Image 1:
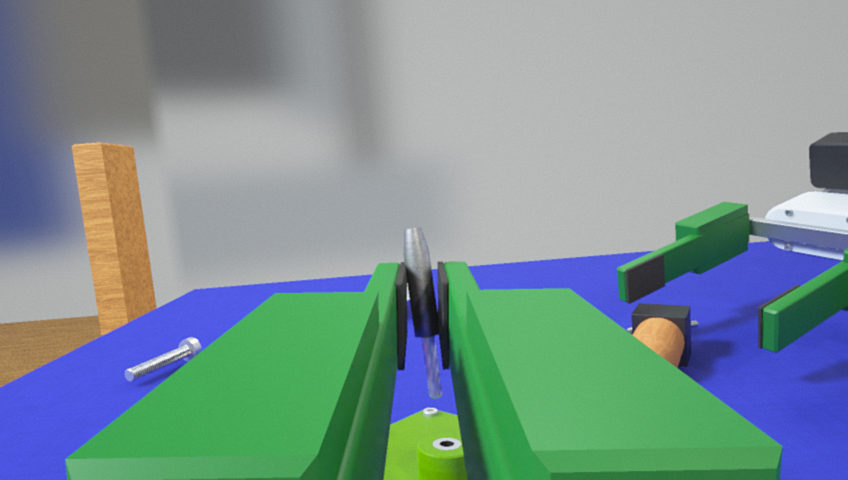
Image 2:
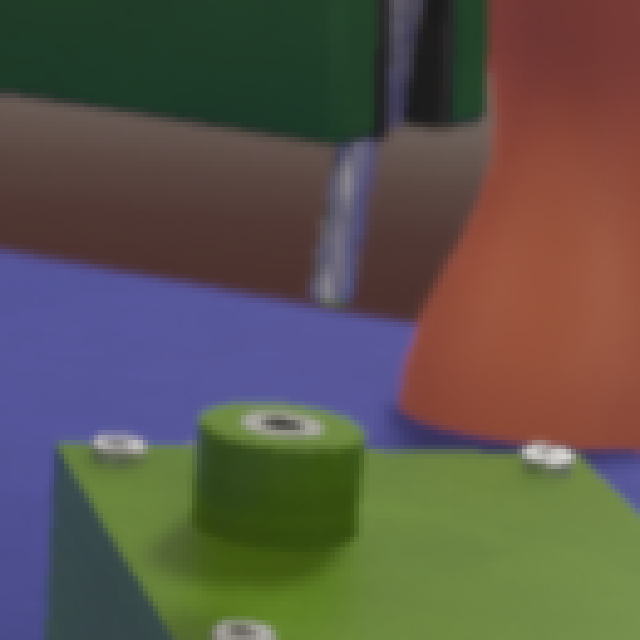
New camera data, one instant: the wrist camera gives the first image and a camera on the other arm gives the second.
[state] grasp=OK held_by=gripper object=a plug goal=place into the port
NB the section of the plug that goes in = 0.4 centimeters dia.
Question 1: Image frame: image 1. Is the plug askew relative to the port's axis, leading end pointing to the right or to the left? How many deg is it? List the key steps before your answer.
Leading end at (436, 396)
30 mm back along its center line: (421, 293)
If it were straight, that would be at (434, 292)
The difference has a component of 12.6 px to the left
At about 3.52 px/mm, that's 12.6 / 3.52 = 3.6 mm
Its back end leans asin(3.6 / 30) = 7° that way, so its leading end points to the right
Answer: 7 degrees right
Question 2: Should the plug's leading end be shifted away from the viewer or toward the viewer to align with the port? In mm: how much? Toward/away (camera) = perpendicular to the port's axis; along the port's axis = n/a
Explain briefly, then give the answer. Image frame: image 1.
Image 1: leading end at (436, 396), port at (446, 443)
Image 2: leading end at (330, 302), port at (282, 424)
Let g be the gap along the axis, d the offset away from image 1's camera, and s the offset to the right in image 1
s ≈ -2.7 mm
In image 1 it looks 12.6 mm out along the axis: 0.92 g + 0.39 d = 12.6
In image 2 it looks 3.7 mm across the axis (right is positive): 0.79 d - 0.61 s = 3.7
Solving: g = 12.6 mm, d = 2.6 mm
Answer: 2.6 mm toward
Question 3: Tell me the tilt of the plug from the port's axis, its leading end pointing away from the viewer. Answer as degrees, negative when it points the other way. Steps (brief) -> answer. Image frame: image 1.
If it were straight, the plug would be seen about 71° from end-on
It's seen about 73° from end-on
Its back end leans 73 - 71 = 2° away from the viewer, so its leading end points toward the viewer
Answer: -2
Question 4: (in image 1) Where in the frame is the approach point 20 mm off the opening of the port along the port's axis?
(445, 373)
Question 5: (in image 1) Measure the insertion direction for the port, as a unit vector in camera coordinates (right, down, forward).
[0.02, 1.00, 0.04]
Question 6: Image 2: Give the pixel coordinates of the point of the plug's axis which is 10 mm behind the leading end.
(348, 202)
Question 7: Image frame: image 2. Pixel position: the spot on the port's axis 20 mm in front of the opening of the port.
(298, 226)
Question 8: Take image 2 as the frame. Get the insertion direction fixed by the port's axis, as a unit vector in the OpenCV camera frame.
[-0.14, 0.92, 0.37]
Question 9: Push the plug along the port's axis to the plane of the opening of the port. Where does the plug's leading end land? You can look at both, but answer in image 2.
(319, 426)
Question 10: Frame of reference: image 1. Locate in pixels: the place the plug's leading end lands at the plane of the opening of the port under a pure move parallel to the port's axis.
(437, 440)
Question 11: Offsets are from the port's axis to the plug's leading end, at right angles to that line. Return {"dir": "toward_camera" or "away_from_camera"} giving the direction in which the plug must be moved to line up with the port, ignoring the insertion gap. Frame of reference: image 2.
{"dir": "toward_camera"}
